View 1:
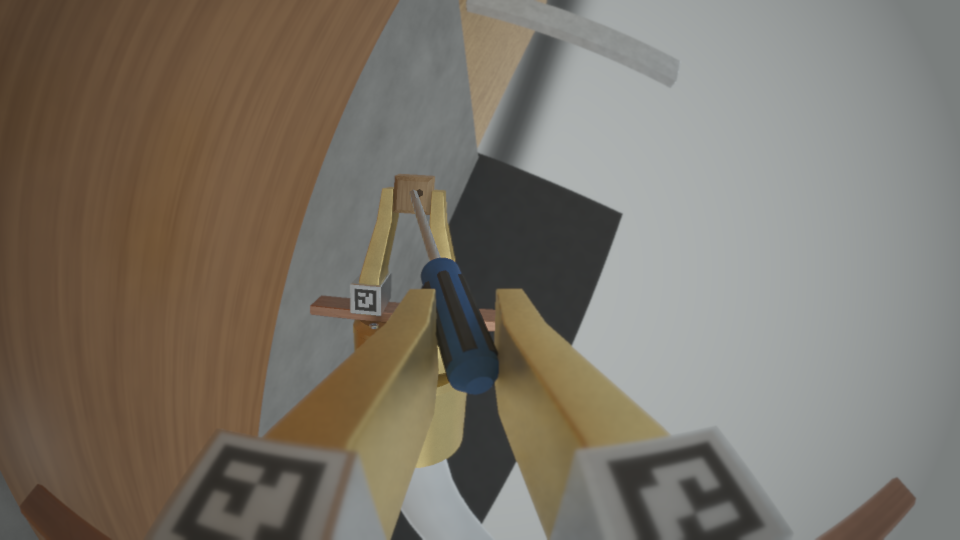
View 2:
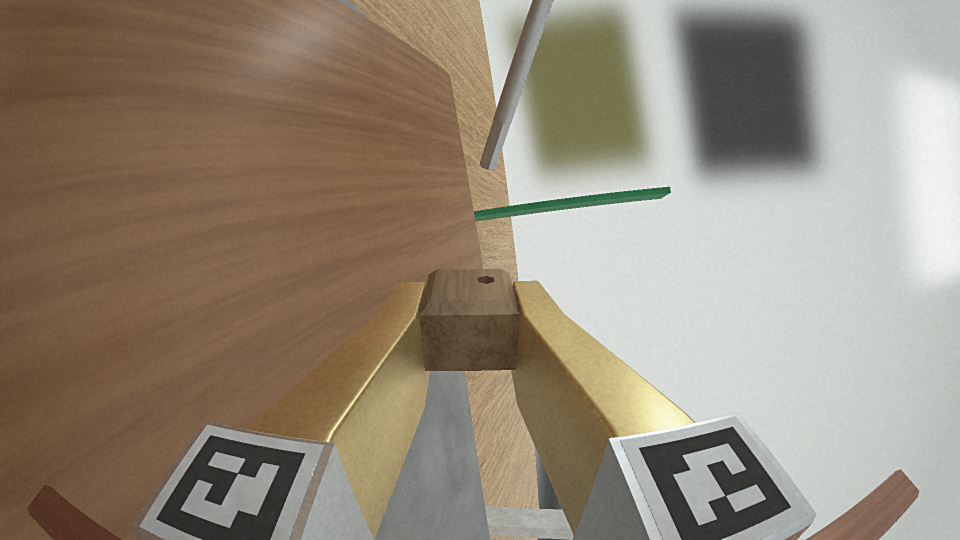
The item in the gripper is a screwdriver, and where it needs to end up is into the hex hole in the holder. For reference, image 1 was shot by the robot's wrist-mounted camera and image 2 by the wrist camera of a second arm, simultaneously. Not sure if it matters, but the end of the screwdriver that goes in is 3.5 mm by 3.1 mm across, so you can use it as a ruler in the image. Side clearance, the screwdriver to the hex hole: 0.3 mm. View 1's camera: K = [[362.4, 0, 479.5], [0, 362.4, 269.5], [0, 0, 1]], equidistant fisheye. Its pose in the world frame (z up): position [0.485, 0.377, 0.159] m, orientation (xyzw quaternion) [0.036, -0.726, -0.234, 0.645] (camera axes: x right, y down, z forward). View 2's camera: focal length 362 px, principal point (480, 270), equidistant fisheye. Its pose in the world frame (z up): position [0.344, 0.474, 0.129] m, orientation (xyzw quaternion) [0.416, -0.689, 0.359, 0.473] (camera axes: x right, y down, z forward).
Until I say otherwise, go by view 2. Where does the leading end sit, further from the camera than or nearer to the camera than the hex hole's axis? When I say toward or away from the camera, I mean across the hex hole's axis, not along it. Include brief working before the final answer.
Leading end at (487, 167), hex hole at (486, 279)
Gap along the axis ≈ 23.7 mm
Pushed straight in, it lands at (486, 274)
Its miss has a component of 5.7 px further from the camera
Scale that way ≈ 1.94 px/mm
Offset = 5.7 / 1.94 = 2.9 mm
Final answer: further
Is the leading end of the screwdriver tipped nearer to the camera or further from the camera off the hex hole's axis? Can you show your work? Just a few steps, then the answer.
If it were straight, the screwdriver would be seen about 82° from end-on
It's seen about 70° from end-on
Its back end leans 82 - 70 = 12° nearer to the camera, so its leading end points further from the camera
Final answer: further
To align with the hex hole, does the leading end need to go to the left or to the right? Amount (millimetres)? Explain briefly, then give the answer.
Leading end at (487, 167), hex hole at (486, 279)
Gap along the axis ≈ 23.7 mm
Pushed straight in, it lands at (486, 274)
Its miss has a component of 0.2 px to the right
Scale that way ≈ 4.57 px/mm
Offset = 0.2 / 4.57 = 0.0 mm
Final answer: 0.0 mm
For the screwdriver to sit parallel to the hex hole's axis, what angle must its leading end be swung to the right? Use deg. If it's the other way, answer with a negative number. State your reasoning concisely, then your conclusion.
Leading end at (487, 167)
30 mm back along its center line: (534, 23)
If it were straight, that would be at (487, 21)
The difference has a component of 45.0 px to the right
At about 5.39 px/mm, that's 45.0 / 5.39 = 8.3 mm
Its back end leans asin(8.3 / 30) = 16° that way, so its leading end points to the left
Final answer: 16
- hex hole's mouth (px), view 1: (419, 193)
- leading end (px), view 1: (413, 193)
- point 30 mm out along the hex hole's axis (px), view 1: (410, 201)
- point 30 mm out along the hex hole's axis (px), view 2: (487, 136)
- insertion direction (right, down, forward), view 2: [0.00, 0.91, 0.41]
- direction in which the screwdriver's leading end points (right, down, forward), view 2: [-0.28, 0.76, 0.59]
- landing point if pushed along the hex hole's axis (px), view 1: (420, 187)
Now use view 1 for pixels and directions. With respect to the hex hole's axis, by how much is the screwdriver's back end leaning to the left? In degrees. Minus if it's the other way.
-14
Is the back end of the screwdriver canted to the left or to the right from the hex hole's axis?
right
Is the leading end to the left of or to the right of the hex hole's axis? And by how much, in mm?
0.5 mm right
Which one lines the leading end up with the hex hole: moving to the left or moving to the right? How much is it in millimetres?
0.5 mm left
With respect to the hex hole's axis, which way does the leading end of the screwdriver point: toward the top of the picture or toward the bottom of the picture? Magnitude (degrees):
15° up
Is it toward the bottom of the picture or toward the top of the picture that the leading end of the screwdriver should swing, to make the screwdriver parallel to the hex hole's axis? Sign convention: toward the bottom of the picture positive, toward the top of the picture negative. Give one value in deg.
15
